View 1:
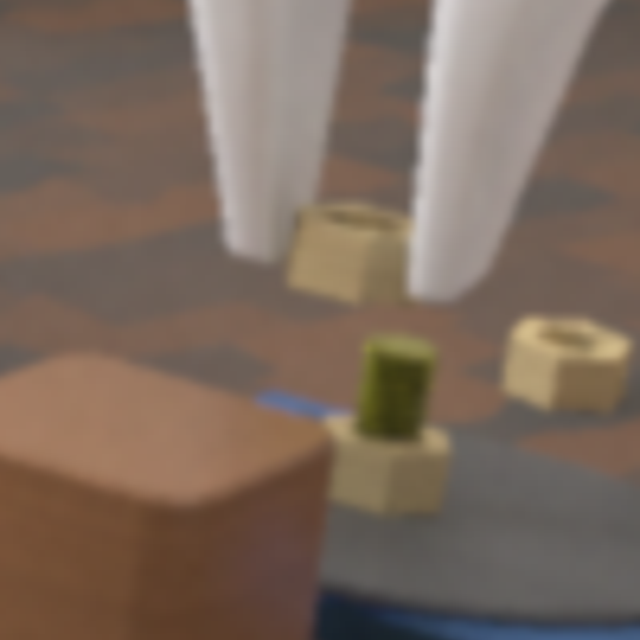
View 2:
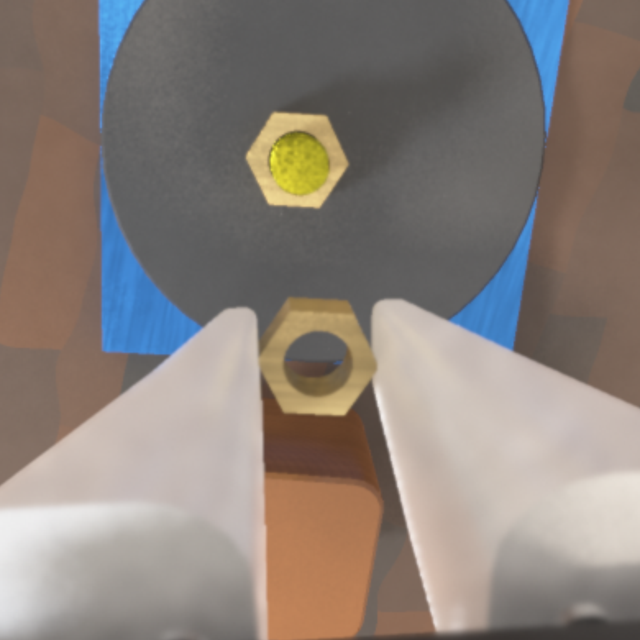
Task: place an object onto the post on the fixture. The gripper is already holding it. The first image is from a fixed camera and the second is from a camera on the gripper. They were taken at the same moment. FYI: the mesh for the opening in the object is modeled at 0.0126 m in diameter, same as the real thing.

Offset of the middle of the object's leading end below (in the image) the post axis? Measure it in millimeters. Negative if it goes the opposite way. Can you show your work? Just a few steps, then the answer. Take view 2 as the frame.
Leading end at (314, 346), post at (300, 166)
Gap along the axis ≈ 14.4 mm
Pushed straight on, it lands at (309, 326)
Its miss has a component of 159.5 px down in the image
Scale that way ≈ 4.87 px/mm
Offset = 159.5 / 4.87 = 32.8 mm
Final answer: +32.8

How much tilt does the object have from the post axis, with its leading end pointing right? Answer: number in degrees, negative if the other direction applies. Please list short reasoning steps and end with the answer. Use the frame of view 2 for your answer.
Leading end at (314, 346)
10 mm back along its center line: (318, 363)
If it were straight, that would be at (318, 363)
The difference has a component of 0.0 px left
At about 5.56 px/mm, that's 0.0 / 5.56 = 0.0 mm
Its rear end leans asin(0.0 / 10) = 0° that way
Final answer: 0

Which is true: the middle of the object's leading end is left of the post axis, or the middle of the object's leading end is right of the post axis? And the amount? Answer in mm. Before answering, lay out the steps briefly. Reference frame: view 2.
Leading end at (314, 346), post at (300, 166)
Gap along the axis ≈ 14.4 mm
Pushed straight on, it lands at (309, 326)
Its miss has a component of 10.1 px right
Scale that way ≈ 4.91 px/mm
Offset = 10.1 / 4.91 = 2.1 mm
Final answer: 2.1 mm right

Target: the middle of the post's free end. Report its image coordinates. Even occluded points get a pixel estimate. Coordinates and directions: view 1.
(403, 344)

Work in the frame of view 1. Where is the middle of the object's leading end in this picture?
(351, 288)

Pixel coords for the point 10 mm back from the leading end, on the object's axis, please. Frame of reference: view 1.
(363, 222)

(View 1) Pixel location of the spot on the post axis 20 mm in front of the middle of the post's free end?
(425, 220)

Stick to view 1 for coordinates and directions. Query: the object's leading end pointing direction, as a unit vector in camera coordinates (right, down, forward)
[-0.14, 0.95, 0.27]

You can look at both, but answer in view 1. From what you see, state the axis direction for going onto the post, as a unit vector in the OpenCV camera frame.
[-0.14, 0.95, 0.27]

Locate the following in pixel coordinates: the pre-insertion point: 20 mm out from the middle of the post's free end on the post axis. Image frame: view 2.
(306, 175)

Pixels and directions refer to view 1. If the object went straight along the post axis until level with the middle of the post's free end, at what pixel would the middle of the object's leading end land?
(335, 381)
